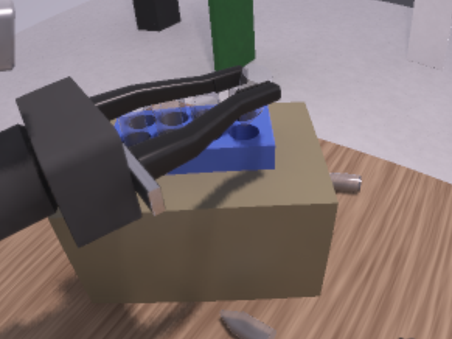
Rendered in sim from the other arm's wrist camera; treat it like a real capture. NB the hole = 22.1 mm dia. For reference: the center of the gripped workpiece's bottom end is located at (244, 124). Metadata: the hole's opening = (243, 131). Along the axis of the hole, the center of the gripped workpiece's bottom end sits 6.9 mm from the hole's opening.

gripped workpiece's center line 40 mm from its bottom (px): (255, 81)
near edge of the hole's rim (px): (244, 140)
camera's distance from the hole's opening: 28.7 cm
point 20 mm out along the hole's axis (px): (242, 107)
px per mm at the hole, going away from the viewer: 0.7
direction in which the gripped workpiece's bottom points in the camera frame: [-0.12, 0.46, 0.88]
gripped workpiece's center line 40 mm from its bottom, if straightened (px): (241, 72)
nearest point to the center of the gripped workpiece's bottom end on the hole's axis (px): (243, 123)
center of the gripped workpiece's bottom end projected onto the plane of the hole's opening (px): (244, 132)

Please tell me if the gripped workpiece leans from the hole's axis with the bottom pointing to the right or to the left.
left

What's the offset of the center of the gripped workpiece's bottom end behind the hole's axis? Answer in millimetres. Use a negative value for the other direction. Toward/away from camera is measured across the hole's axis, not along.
-1

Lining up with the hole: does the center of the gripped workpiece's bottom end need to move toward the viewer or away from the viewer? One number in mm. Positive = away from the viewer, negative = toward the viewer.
1

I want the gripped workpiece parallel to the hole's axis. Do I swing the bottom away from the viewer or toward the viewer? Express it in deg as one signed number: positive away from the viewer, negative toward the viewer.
-15

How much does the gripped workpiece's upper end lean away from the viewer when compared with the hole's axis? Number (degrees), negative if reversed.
-15
